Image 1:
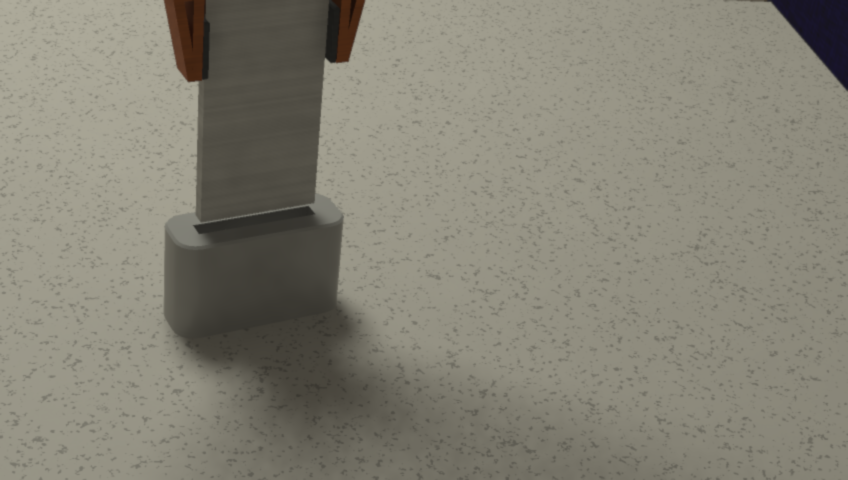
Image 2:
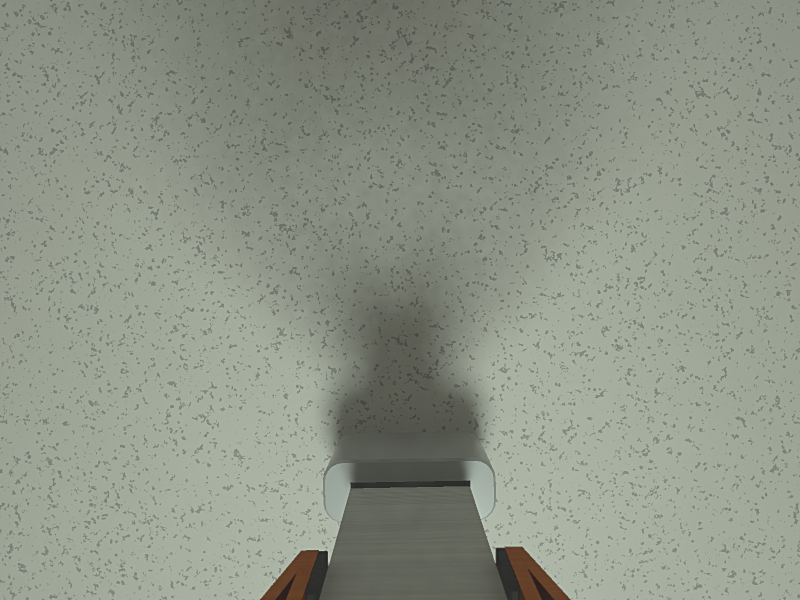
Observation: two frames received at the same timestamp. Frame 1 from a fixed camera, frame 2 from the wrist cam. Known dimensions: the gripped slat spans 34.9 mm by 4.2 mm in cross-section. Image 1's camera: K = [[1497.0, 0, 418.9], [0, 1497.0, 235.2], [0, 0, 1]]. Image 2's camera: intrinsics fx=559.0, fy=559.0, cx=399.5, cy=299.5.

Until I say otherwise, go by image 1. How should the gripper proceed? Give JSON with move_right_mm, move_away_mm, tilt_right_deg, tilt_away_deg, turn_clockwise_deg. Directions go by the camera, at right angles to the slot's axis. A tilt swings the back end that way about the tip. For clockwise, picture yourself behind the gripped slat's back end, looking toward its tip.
{"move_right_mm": -0.1, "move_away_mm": 0.1, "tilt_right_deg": 0, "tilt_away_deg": 1, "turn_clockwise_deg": 0}
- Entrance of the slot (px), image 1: (255, 219)
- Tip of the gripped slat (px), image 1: (255, 209)
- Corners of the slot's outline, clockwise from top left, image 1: (192, 225), (308, 205), (315, 214), (199, 234)
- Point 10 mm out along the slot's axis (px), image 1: (256, 189)
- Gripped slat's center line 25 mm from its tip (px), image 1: (259, 132)
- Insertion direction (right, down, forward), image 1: [-0.10, 0.85, 0.52]
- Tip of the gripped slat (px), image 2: (410, 494)
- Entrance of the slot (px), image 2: (410, 490)
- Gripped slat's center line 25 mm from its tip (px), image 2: (411, 530)
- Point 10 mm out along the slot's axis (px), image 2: (410, 503)
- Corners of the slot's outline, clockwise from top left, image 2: (350, 482), (470, 480), (470, 497), (350, 499)
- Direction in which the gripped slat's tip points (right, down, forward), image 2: [0.01, -0.01, 1.00]
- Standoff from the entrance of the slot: 3 mm
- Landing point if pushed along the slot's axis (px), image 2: (410, 489)
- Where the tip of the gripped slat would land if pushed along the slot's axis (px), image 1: (255, 219)
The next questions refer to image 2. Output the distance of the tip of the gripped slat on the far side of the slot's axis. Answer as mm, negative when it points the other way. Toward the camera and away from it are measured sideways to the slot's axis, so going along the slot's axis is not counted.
0
